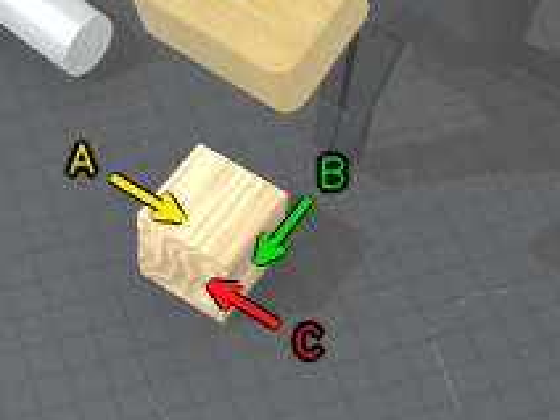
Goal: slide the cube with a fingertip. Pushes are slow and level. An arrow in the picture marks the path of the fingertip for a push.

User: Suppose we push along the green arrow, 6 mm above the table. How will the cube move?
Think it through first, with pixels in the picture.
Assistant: The push goes from [307, 200] to [259, 260].
In the picture, it goes mostly down.
The center of mass is at [211, 234]. Projected to the push's height, it's at [210, 253].
The push's line passes right of the center of mass.
Pushing down, right of the center of mass, turns it clockwise.
Answer: It slides, and turns clockwise by about 15° (seen from above).
